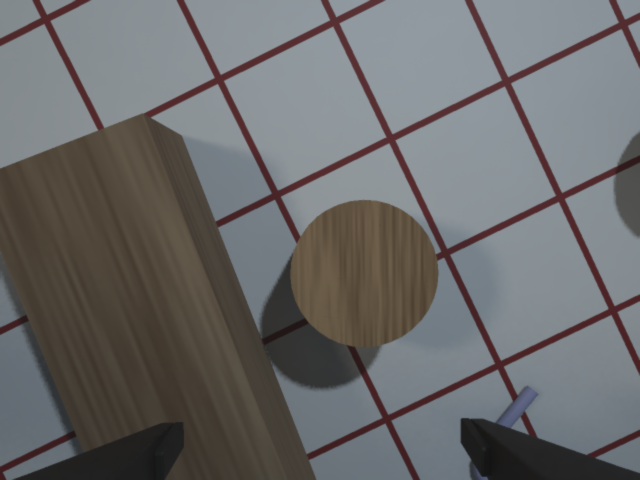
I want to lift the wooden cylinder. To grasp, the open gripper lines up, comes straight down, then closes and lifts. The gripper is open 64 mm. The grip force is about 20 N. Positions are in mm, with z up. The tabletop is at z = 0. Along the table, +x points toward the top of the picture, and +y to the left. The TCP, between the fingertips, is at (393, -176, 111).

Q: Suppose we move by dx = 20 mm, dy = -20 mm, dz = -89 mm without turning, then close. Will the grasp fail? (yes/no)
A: no

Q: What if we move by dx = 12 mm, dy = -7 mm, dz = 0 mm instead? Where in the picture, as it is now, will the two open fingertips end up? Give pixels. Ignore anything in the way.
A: (212, 381) and (489, 378)

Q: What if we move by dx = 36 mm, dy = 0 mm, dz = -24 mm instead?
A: (205, 269) and (438, 265)

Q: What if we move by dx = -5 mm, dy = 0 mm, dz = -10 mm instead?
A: (194, 437) and (449, 434)
